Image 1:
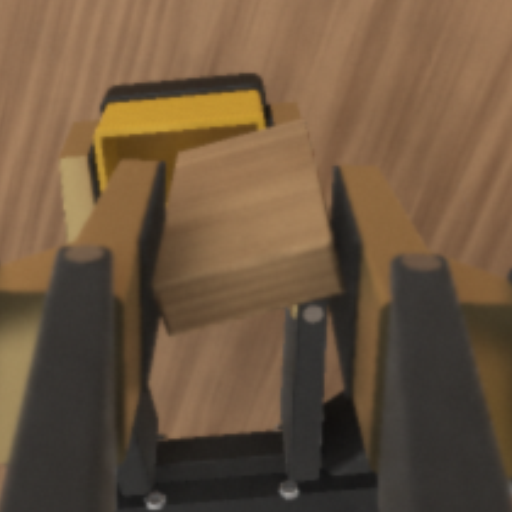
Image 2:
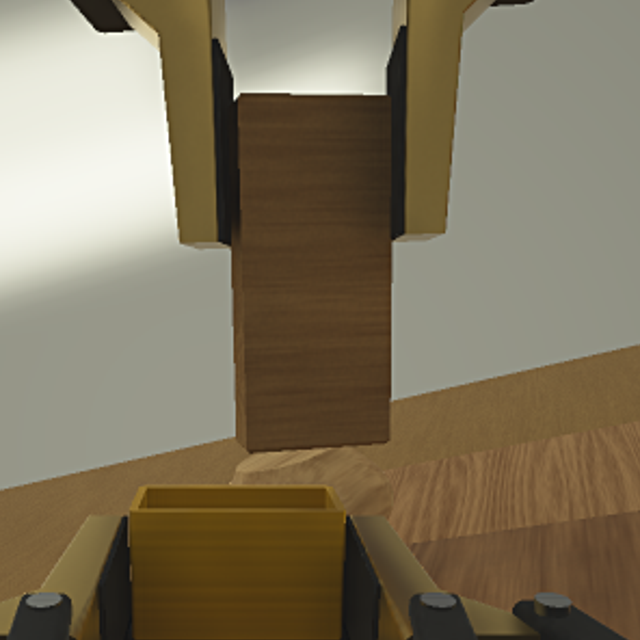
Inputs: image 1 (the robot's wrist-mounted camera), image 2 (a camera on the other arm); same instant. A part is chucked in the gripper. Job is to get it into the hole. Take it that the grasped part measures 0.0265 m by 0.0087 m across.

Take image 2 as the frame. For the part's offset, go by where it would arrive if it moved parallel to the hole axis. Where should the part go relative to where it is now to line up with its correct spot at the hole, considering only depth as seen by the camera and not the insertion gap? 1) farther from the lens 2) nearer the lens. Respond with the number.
2
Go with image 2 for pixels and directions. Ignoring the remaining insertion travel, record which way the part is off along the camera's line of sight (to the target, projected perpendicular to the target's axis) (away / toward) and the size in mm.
Away, 5.1 mm
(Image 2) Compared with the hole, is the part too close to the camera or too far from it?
Too far
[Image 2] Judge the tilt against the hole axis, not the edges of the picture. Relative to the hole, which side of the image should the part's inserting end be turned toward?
Left
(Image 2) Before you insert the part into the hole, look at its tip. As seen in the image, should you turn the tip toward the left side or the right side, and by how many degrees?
The left side, 2 degrees
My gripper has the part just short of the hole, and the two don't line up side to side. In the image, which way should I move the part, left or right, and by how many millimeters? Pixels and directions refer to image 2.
Left, 13.5 mm
